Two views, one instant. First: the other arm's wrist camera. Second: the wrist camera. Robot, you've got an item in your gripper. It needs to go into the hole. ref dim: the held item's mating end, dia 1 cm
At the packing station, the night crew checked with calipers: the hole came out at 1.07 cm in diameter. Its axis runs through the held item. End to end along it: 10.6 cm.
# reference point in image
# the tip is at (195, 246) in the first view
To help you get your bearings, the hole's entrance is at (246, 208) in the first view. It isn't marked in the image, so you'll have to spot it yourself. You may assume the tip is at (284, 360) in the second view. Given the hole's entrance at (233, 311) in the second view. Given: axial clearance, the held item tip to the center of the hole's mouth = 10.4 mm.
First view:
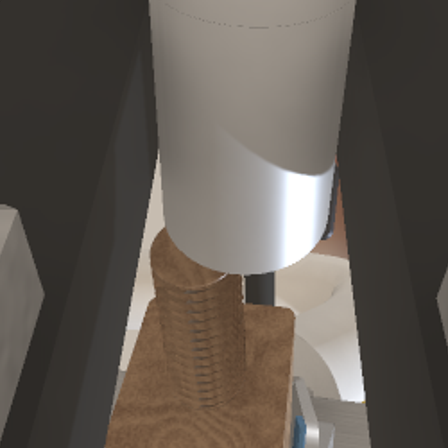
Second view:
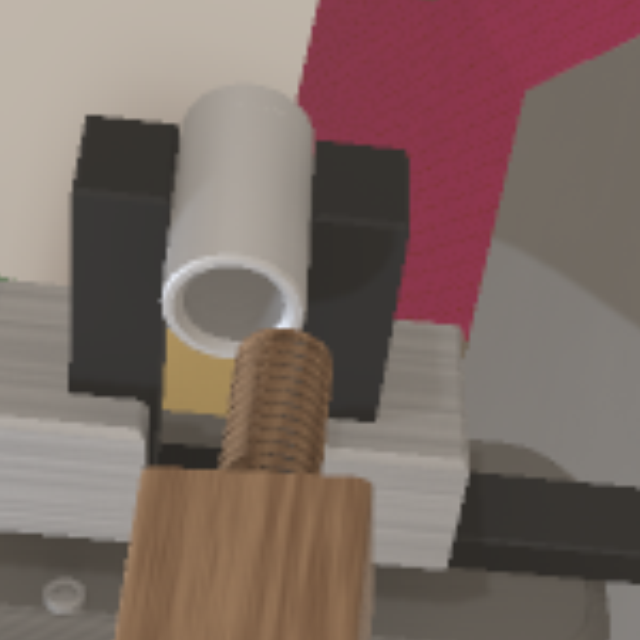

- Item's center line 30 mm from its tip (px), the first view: (211, 403)
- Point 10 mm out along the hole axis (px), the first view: (244, 278)
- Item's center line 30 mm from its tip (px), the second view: (253, 606)
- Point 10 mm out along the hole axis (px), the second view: (227, 381)
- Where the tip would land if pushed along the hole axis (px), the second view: (288, 286)
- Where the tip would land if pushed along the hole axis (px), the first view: (192, 174)
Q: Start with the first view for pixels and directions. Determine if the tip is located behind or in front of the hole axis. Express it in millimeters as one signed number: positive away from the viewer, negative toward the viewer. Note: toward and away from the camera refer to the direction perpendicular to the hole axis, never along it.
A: 4.6
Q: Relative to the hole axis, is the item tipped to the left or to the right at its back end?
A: Right
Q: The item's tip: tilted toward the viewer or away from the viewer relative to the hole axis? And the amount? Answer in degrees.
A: Away, 1°
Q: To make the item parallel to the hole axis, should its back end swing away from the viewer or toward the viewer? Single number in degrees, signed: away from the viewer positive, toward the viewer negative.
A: 1
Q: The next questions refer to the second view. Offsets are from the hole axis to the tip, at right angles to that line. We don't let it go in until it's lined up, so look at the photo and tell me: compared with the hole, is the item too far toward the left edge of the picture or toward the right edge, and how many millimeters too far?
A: Toward the right edge, 5.5 mm
